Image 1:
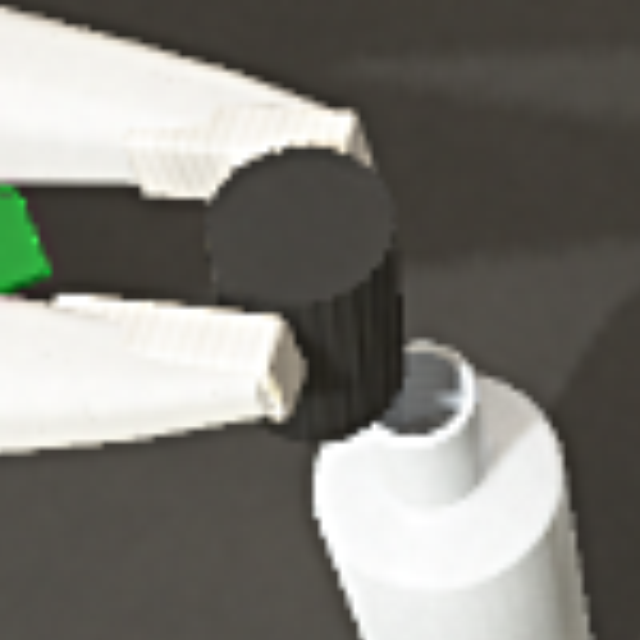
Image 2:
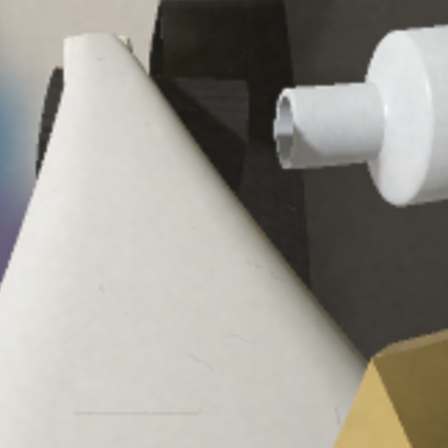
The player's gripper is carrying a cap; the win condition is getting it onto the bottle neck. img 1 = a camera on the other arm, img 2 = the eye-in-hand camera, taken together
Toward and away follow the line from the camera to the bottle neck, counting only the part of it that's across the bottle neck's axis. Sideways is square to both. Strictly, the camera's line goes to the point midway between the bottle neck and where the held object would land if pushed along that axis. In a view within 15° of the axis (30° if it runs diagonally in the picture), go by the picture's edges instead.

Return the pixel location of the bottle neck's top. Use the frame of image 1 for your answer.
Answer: x=416, y=393
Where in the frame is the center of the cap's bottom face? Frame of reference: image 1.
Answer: x=319, y=368
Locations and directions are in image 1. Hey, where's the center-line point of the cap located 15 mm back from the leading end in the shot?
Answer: x=310, y=298
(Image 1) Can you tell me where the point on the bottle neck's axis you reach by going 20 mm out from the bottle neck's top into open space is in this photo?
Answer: x=391, y=297
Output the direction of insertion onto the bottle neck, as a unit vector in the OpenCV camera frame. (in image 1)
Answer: [0.05, 0.53, 0.85]
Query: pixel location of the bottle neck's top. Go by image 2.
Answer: x=284, y=129
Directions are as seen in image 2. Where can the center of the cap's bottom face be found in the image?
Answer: x=239, y=141
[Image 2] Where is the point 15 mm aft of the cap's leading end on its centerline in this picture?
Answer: x=142, y=135
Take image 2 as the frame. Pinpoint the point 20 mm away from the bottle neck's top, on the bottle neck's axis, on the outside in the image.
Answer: x=166, y=133
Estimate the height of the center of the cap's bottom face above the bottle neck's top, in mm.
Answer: 10
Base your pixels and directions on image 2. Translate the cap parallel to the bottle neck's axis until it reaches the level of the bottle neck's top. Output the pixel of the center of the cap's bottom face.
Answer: x=300, y=137
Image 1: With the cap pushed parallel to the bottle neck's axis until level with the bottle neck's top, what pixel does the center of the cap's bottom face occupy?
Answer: x=333, y=412
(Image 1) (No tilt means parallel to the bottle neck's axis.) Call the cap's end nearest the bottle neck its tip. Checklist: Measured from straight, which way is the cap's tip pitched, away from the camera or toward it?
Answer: The tip is pitched 4.1° away from the camera.
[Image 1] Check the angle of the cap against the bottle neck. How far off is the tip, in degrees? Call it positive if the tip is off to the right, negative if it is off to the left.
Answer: -5.1°
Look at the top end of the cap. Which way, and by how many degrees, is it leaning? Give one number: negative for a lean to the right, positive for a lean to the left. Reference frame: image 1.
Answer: -5.1°
